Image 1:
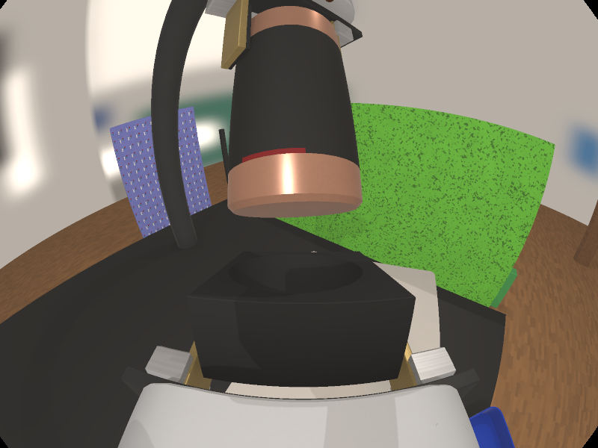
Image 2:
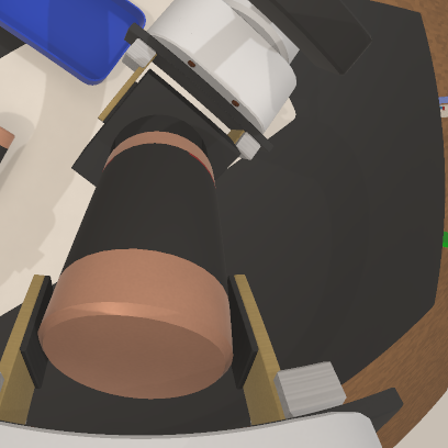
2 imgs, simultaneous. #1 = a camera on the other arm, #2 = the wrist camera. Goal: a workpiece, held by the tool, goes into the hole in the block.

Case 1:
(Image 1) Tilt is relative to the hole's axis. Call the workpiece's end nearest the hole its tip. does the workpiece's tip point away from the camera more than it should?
no

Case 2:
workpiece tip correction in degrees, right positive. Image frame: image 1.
-2

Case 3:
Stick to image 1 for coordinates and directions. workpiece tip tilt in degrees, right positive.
2

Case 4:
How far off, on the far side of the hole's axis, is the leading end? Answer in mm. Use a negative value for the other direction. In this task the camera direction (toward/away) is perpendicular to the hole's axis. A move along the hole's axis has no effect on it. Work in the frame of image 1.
0
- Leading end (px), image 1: (295, 211)
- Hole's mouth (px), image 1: (295, 268)
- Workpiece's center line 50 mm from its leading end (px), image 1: (290, 102)
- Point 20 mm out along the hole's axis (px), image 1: (295, 219)
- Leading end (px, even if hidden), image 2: (158, 180)
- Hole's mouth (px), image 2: (158, 163)
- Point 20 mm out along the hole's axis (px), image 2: (158, 178)
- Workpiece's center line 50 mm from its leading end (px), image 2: (148, 254)
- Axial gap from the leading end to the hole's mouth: 23 mm
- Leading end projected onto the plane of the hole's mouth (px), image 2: (158, 163)
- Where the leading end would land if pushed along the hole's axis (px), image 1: (295, 268)
